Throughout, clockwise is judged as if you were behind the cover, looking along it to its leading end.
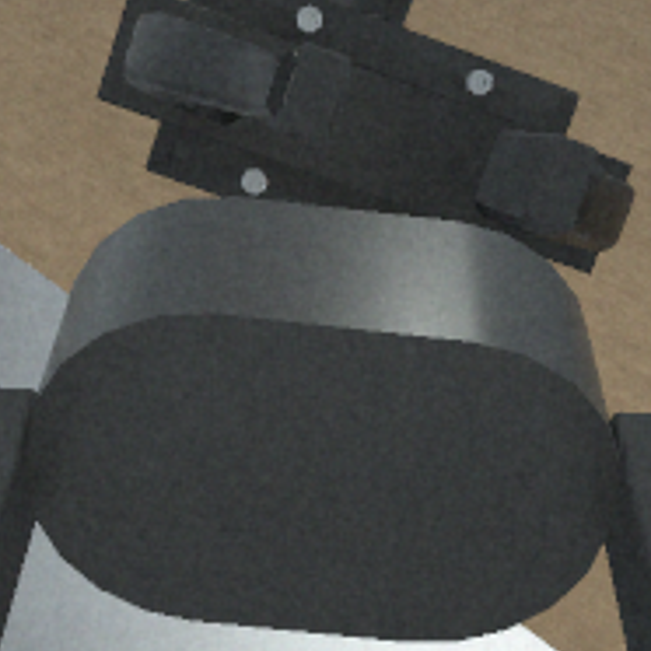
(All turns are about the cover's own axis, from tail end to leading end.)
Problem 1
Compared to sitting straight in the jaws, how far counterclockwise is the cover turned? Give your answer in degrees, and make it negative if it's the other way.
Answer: -5
